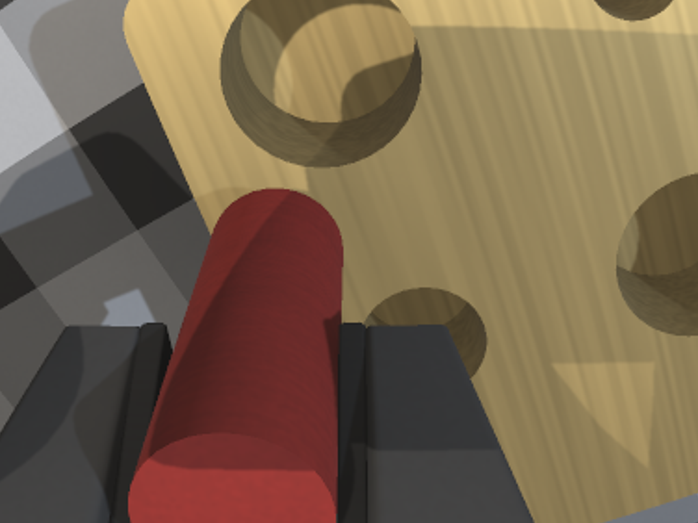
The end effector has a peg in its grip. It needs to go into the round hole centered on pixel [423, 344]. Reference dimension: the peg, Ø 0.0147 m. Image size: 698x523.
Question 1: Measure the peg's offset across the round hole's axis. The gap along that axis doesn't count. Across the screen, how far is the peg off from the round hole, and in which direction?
17.3 mm to the left
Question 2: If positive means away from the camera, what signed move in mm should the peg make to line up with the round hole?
+14.5 mm
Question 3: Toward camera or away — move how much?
14.5 mm away from the camera.
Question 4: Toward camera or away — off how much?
14.5 mm toward the camera.
